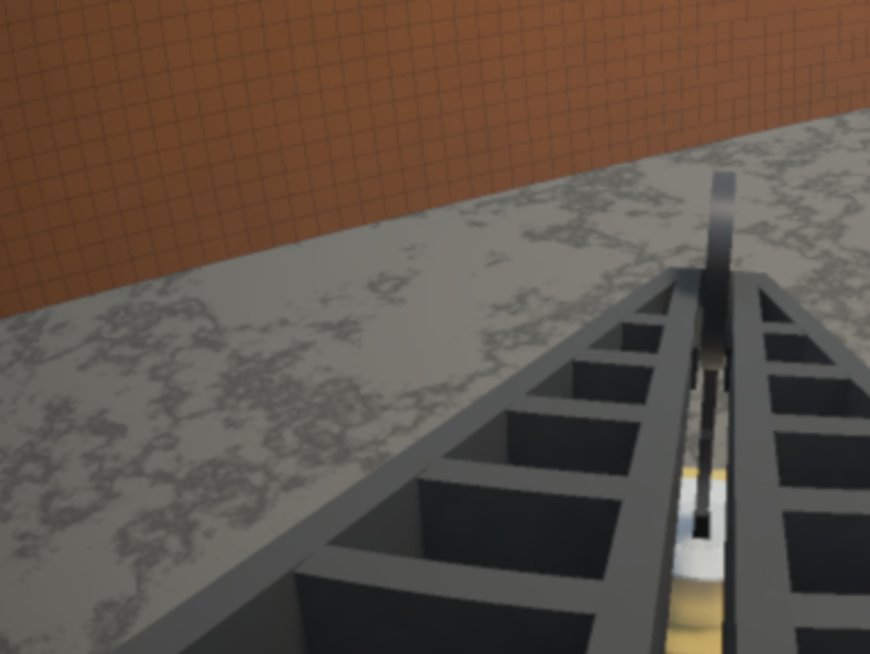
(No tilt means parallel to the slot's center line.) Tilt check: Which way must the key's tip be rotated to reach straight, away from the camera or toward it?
The tip must be rotated 7° away from the camera.
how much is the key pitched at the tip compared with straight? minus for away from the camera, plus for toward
+7°
